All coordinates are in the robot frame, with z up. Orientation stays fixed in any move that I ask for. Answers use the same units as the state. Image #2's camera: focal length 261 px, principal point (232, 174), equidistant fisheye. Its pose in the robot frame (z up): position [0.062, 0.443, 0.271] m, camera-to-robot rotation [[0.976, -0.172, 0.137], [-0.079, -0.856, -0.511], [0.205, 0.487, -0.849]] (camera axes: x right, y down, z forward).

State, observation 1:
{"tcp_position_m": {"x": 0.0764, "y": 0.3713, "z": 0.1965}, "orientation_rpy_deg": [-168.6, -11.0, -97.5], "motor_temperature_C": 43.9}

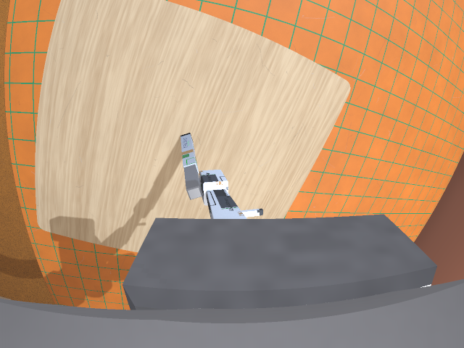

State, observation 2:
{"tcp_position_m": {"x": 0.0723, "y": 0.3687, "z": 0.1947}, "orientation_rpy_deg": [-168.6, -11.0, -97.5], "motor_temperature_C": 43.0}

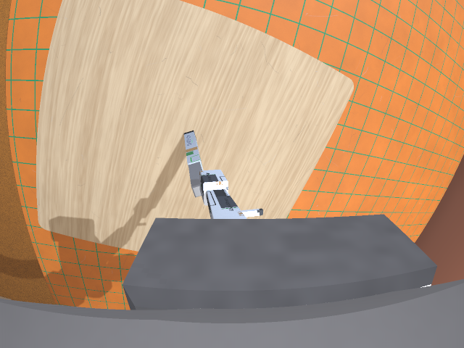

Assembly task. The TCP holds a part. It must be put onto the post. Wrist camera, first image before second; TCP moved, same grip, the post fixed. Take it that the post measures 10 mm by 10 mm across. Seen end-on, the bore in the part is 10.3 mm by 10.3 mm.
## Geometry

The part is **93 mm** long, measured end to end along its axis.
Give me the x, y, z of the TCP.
{"x": 0.0723, "y": 0.3687, "z": 0.1947}

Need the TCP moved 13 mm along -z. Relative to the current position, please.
{"x": 0.0000, "y": 0.0000, "z": -0.0130}

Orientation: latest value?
[-168.6, -11.0, -97.5]

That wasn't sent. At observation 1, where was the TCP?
{"x": 0.0764, "y": 0.3713, "z": 0.1965}
